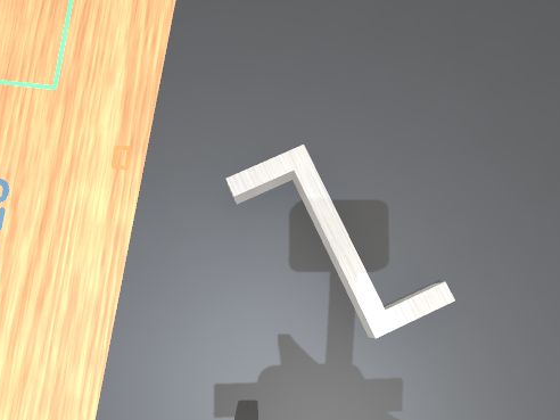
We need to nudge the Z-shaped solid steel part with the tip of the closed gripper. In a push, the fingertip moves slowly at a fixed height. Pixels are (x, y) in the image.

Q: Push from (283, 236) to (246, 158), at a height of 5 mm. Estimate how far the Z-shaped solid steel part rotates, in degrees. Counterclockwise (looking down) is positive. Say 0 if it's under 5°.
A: -8
